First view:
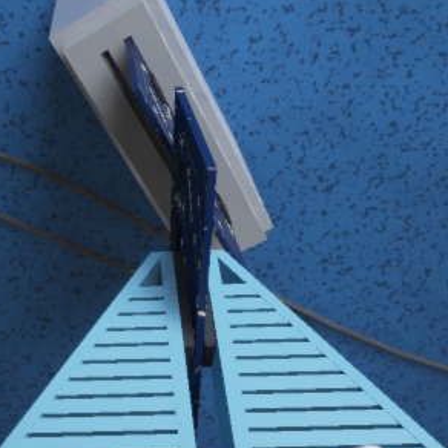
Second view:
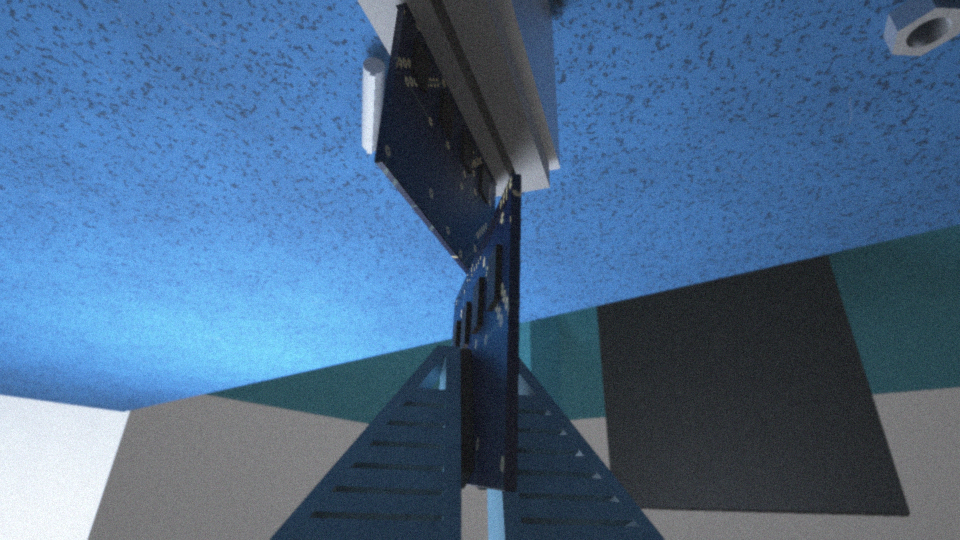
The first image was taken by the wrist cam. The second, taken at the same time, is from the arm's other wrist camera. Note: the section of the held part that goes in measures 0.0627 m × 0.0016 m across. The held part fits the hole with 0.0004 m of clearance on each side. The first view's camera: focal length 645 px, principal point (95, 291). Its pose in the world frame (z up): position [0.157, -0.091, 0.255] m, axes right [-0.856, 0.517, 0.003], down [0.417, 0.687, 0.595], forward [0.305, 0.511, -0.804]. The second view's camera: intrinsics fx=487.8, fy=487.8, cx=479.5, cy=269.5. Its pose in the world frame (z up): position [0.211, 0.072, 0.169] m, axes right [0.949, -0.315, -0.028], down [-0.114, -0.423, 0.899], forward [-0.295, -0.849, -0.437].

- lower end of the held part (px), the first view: (173, 218)
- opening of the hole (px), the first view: (159, 147)
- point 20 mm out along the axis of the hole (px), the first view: (165, 178)
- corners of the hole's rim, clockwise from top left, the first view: (101, 55), (108, 50), (209, 224), (202, 228)
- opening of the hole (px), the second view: (483, 108)
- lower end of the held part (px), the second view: (479, 255)
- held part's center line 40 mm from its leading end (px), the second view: (468, 456)
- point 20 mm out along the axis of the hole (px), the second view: (481, 174)
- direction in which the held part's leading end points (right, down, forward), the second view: [0.05, -0.92, 0.39]
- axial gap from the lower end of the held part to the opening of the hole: 41.1 mm
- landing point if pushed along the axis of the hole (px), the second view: (483, 108)
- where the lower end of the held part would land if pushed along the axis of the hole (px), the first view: (159, 147)
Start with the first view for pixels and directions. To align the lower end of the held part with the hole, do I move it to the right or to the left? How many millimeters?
right, 0.1 mm
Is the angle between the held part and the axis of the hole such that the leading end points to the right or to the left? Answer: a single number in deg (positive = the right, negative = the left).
-1
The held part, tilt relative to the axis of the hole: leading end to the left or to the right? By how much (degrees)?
left, 1°
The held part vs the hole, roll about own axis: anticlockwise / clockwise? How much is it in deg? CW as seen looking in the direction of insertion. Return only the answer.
clockwise, 29°
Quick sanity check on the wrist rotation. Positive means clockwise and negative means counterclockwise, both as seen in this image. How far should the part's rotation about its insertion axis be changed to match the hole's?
-29°
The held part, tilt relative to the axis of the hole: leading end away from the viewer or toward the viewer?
away
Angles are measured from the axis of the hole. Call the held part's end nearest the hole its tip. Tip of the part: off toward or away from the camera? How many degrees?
Away, 3°
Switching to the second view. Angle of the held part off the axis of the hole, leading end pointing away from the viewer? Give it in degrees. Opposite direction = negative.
-3
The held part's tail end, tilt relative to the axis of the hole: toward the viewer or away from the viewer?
away
